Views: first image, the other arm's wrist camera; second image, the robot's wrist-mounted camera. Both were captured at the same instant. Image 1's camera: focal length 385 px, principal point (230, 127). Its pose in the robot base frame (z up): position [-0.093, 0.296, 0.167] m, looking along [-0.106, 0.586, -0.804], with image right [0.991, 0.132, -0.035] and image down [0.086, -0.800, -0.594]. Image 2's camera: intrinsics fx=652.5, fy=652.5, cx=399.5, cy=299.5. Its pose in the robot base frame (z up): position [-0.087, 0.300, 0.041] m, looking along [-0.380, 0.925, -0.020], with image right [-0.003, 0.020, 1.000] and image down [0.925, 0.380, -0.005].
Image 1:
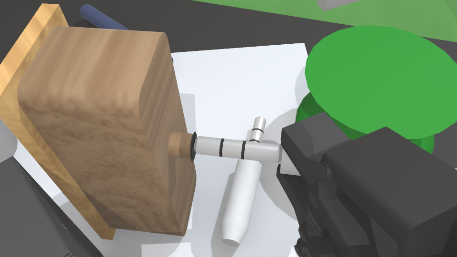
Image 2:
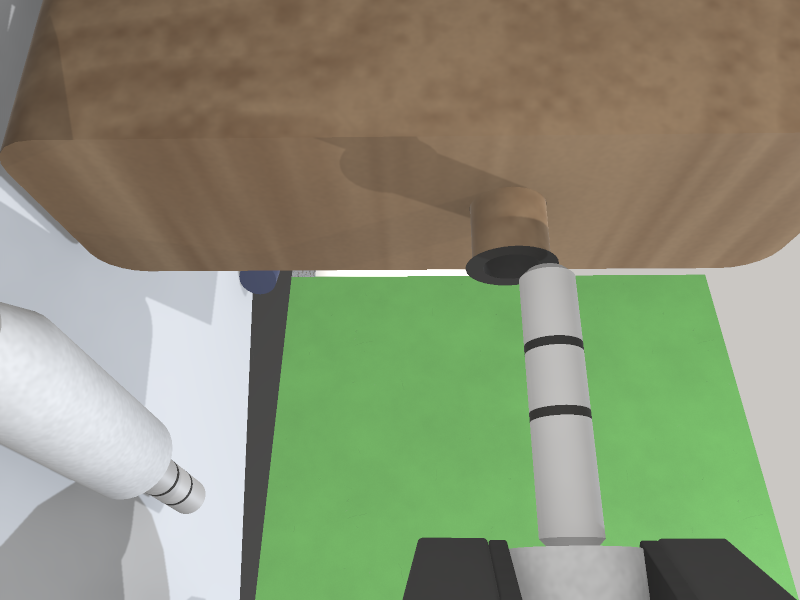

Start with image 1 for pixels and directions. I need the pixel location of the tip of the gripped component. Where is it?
(195, 144)

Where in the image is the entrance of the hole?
(193, 146)

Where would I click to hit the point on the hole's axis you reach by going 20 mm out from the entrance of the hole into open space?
(249, 151)

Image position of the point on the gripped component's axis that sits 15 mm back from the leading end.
(238, 149)

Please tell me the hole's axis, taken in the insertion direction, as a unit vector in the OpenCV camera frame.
[-0.99, -0.09, 0.11]

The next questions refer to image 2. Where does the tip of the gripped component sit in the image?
(546, 271)

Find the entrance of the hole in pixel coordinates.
(511, 266)

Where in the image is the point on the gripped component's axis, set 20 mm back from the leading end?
(563, 445)

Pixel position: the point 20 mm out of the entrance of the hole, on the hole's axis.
(523, 436)

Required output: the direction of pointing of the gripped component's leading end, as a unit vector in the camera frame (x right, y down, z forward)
[0.00, -0.92, 0.40]

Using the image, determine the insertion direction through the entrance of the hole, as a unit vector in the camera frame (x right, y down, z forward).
[0.00, -0.92, 0.38]

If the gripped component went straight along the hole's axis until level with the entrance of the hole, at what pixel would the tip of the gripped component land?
(545, 261)

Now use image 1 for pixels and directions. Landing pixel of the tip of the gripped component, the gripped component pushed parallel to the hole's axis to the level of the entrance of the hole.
(191, 144)

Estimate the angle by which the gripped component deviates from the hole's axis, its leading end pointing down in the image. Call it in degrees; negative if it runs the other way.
-1

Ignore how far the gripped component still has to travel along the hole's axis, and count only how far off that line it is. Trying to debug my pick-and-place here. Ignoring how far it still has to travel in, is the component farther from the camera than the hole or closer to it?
Closer

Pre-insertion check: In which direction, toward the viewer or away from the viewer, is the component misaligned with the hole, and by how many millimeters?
Toward the viewer, 4 mm

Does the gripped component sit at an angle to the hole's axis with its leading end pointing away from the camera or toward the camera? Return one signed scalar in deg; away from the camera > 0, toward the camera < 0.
1

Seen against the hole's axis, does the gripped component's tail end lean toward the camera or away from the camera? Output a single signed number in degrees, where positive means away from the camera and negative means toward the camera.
-1

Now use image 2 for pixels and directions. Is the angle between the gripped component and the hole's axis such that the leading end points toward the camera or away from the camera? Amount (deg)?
away, 1°
